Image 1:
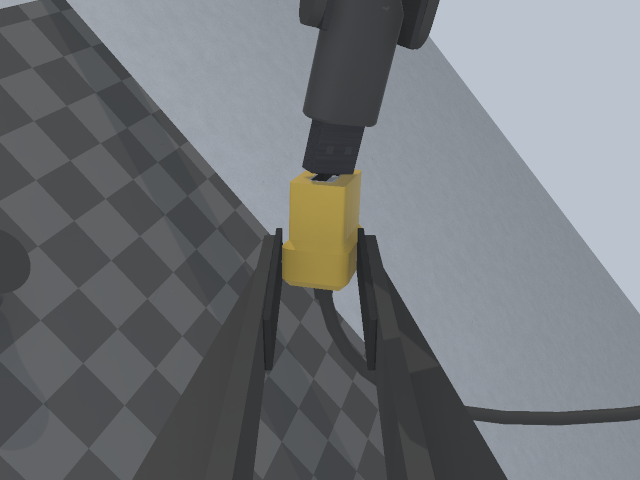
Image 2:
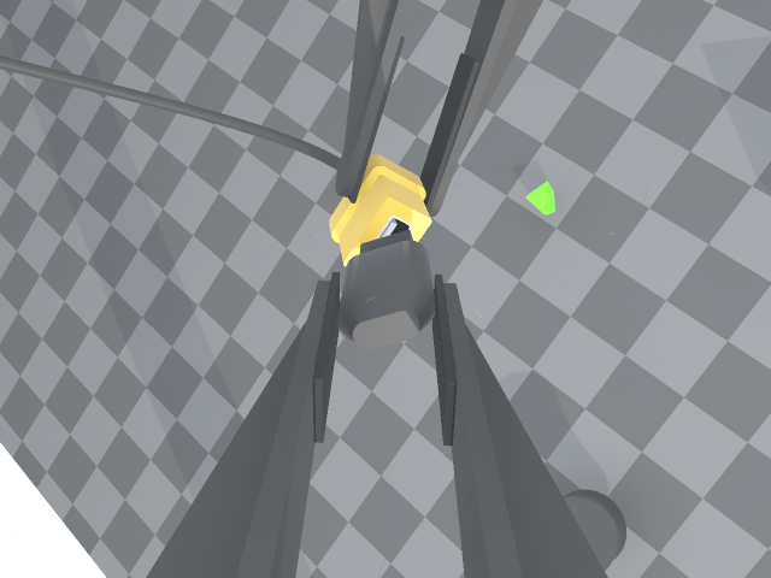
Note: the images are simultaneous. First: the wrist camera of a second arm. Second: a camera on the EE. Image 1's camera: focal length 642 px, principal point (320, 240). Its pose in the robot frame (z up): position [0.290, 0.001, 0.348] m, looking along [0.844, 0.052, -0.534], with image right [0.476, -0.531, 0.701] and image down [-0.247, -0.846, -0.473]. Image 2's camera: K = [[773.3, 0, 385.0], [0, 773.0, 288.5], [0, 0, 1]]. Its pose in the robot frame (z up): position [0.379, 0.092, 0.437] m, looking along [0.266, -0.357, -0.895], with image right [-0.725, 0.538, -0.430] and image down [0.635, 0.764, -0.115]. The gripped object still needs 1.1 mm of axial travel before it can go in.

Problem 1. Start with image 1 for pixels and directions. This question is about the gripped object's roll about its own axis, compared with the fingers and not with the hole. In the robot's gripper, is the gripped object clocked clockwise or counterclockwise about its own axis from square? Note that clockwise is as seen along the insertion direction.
Counterclockwise

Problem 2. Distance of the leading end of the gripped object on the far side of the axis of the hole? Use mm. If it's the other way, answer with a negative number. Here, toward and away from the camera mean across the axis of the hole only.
0

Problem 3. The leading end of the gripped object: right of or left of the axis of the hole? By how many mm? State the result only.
0 mm

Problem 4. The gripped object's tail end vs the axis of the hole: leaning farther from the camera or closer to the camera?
Closer

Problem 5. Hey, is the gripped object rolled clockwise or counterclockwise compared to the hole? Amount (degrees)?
Clockwise, 40 degrees

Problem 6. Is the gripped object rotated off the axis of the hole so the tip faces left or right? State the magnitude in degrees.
Left, 11 degrees

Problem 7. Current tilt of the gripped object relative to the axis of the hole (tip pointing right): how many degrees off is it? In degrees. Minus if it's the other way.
-11

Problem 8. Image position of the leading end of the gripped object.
(327, 171)

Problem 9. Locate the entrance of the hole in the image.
(327, 175)

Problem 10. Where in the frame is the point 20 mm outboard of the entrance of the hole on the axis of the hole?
(330, 86)

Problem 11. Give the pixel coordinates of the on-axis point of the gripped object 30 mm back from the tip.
(358, 37)

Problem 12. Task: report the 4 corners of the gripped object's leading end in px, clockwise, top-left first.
(301, 167), (342, 168), (353, 174), (312, 174)

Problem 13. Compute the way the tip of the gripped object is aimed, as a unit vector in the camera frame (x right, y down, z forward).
[-0.22, 0.91, 0.35]

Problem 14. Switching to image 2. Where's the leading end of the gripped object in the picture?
(388, 244)

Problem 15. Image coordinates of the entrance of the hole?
(387, 242)

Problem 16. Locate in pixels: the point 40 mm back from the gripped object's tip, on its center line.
(386, 324)

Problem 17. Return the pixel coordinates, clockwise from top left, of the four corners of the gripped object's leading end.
(360, 243), (410, 228), (415, 246), (366, 260)

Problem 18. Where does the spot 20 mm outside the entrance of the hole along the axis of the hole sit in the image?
(401, 287)

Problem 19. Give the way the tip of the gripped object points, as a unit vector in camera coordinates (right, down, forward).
[0.01, -0.42, 0.91]

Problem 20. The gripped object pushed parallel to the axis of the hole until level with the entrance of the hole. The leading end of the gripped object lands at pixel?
(387, 242)

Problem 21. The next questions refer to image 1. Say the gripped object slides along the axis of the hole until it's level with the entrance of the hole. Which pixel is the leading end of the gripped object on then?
(327, 175)

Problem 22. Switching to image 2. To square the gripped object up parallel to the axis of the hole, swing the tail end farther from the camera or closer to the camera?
Farther

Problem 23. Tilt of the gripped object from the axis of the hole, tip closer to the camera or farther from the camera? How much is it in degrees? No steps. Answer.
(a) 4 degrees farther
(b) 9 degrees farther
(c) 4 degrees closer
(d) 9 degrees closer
b
